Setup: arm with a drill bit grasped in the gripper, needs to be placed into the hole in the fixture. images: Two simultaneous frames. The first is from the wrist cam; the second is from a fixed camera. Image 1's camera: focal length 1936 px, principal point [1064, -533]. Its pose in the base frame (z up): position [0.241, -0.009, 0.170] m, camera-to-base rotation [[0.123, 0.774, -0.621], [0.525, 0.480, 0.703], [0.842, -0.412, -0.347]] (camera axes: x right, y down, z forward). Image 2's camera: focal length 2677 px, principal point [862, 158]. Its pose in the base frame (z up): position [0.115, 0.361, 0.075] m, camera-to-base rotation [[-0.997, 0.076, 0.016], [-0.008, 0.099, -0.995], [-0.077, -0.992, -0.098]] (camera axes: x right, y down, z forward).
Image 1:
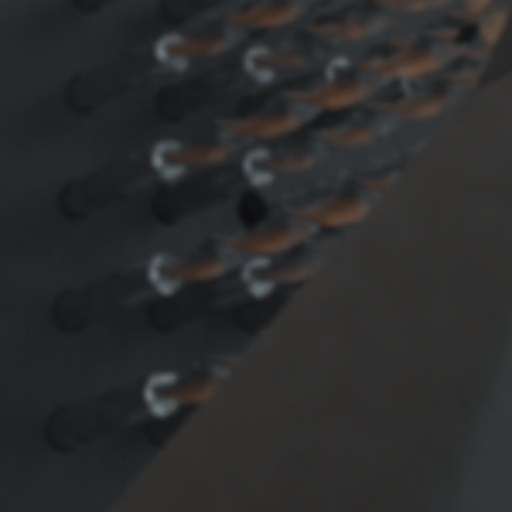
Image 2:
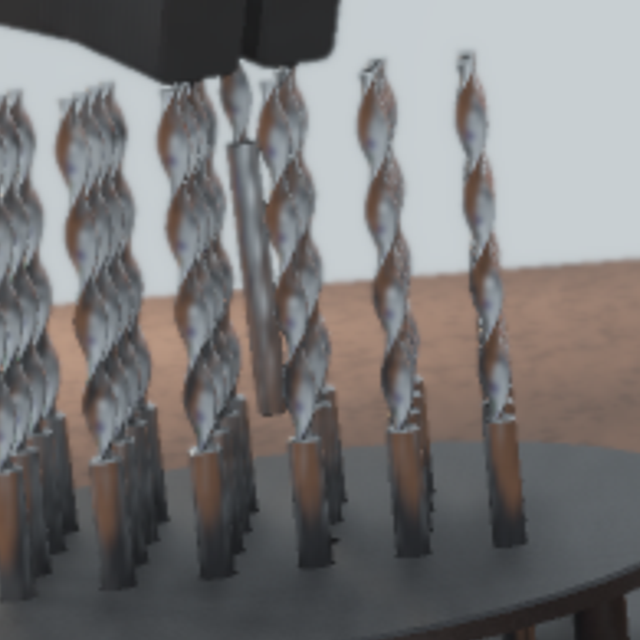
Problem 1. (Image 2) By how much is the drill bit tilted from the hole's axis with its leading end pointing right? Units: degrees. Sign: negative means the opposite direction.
1.1
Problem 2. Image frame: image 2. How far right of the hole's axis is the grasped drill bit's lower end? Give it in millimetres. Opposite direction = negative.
-3.3
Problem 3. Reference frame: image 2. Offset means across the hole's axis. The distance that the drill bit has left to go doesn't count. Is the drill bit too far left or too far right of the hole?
left
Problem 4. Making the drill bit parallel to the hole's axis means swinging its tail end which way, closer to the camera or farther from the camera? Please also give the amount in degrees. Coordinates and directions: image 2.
farther, 0.8°
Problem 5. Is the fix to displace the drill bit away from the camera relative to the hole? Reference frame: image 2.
No
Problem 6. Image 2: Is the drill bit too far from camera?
Yes
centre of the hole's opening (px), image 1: [252, 210]
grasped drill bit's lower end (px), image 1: [280, 213]
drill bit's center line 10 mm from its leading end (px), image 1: [365, 183]
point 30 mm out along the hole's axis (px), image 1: [493, 113]
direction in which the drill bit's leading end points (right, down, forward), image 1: [-0.85, 0.39, 0.34]
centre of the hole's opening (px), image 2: [321, 542]
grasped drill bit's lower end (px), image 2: [274, 413]
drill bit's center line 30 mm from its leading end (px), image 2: [237, 109]
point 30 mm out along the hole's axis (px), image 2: [290, 232]
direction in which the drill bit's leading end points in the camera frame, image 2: [0.09, 0.99, 0.12]
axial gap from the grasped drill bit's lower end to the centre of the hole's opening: 11.7 mm
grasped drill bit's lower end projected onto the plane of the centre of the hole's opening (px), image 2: [286, 530]
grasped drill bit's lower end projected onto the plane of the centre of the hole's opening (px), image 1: [187, 250]
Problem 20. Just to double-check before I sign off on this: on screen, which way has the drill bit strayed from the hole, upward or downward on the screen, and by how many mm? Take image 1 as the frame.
Downward, 1.2 mm
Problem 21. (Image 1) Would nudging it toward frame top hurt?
No
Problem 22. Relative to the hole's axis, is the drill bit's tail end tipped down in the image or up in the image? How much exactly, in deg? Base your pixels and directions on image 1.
down, 1.3°
